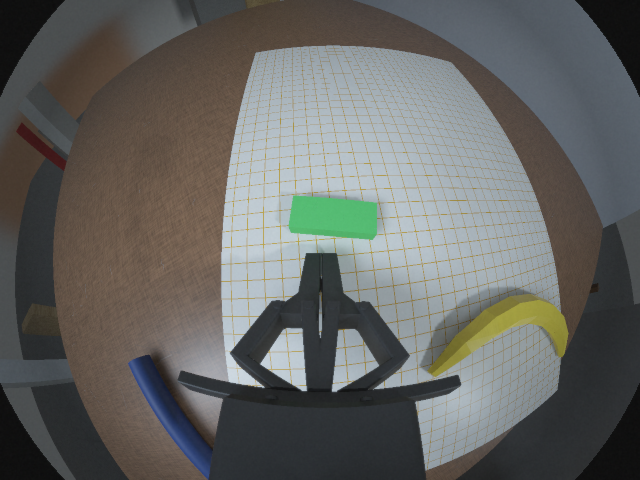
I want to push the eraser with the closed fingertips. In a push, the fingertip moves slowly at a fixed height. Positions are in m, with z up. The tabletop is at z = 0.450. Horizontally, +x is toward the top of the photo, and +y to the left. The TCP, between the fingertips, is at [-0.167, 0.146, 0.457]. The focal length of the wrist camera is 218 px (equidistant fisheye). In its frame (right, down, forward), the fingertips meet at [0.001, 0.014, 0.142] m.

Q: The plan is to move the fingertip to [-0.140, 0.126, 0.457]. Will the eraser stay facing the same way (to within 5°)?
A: No.

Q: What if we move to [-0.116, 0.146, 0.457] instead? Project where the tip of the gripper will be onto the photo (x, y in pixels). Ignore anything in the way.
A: [321, 193]

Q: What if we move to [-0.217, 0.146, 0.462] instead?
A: [321, 341]
